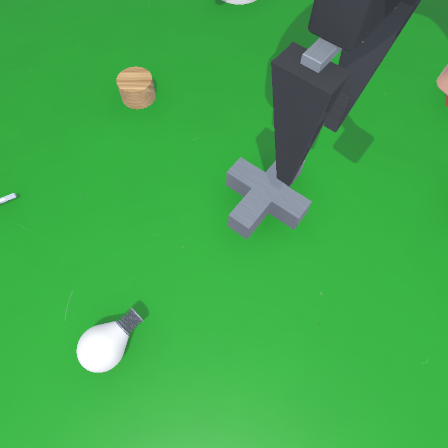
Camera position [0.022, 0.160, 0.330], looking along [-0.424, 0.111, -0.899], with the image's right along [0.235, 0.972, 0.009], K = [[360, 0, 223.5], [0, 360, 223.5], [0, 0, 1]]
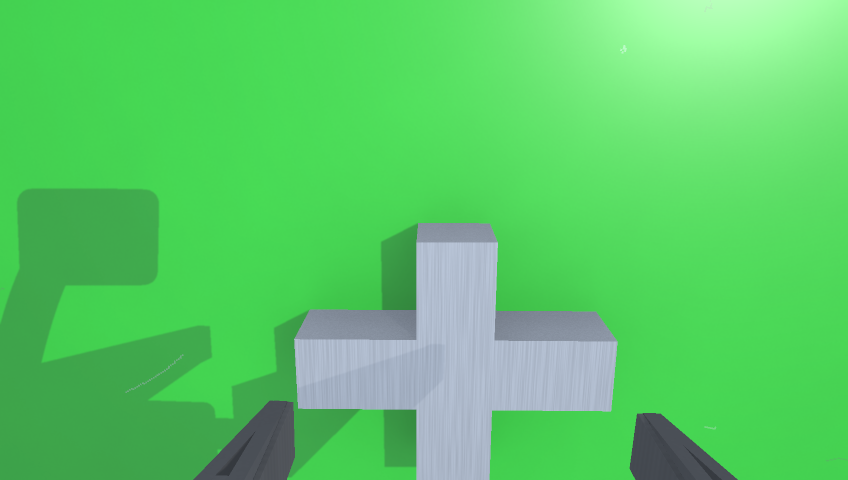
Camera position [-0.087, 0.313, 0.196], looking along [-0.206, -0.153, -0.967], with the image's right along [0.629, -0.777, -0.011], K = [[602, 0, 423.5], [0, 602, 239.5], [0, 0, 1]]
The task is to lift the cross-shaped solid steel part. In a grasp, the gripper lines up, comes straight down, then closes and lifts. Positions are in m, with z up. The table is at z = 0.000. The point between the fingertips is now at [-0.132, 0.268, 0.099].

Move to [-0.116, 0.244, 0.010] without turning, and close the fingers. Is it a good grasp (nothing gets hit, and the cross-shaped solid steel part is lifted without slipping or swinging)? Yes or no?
No

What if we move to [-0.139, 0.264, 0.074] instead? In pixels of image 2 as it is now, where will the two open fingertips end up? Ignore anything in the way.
[318, 400] and [592, 409]

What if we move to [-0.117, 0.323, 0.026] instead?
[226, 138] and [446, 145]

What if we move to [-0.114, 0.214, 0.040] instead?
[529, 377] and [747, 385]
